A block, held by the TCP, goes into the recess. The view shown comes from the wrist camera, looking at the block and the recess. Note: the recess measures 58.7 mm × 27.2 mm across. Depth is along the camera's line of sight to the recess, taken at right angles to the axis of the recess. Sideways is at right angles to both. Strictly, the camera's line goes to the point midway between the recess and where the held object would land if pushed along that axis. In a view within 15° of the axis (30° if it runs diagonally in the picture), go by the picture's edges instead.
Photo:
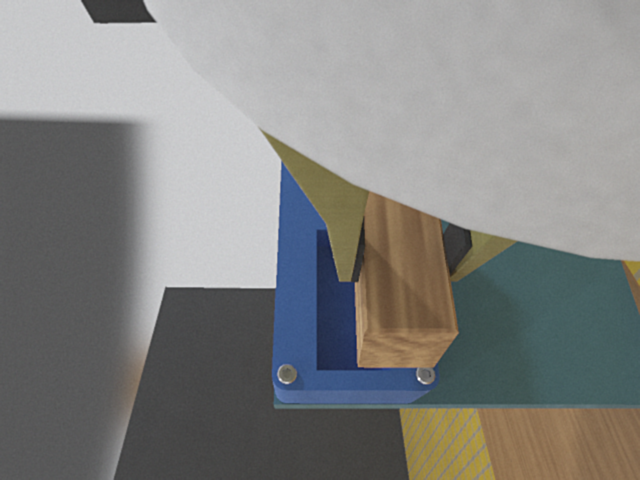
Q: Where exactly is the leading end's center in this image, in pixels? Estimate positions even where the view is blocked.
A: (389, 290)

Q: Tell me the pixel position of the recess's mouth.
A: (350, 294)

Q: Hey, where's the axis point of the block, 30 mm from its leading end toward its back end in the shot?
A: (400, 250)

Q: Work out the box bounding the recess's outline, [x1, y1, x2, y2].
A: [316, 229, 390, 370]

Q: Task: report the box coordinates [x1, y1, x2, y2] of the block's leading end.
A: [354, 227, 430, 365]

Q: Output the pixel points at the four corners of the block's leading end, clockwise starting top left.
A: (354, 227), (414, 227), (430, 365), (360, 365)

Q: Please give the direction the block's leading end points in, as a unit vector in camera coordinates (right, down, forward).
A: [0.02, 0.51, 0.86]

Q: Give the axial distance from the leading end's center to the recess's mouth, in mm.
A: 13.5 mm

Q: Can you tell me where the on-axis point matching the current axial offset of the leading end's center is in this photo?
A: (354, 281)

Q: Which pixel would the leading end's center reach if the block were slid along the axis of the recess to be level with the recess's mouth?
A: (382, 303)

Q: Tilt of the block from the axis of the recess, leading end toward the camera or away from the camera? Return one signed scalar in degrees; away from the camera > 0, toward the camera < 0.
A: -1

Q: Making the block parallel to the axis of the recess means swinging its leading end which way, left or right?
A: Left

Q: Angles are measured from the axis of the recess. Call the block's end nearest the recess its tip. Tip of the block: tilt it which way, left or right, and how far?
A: 5° to the left

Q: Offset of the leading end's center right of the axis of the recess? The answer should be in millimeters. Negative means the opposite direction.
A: +12.8

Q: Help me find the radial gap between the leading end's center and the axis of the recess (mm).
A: 13.0 mm
